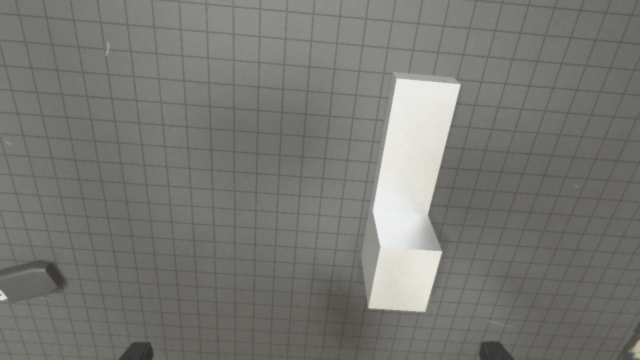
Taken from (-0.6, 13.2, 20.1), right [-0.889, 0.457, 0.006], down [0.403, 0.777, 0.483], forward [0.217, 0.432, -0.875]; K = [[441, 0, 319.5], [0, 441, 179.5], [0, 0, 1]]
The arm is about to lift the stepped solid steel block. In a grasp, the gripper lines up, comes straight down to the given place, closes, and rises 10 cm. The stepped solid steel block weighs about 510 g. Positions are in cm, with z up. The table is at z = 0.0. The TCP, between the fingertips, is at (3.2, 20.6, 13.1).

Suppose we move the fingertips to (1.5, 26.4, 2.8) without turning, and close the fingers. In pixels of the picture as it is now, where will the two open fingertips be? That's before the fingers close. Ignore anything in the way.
(325, 236) and (481, 236)

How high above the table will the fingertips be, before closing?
2.8 cm

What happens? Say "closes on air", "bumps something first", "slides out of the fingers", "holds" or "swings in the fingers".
holds
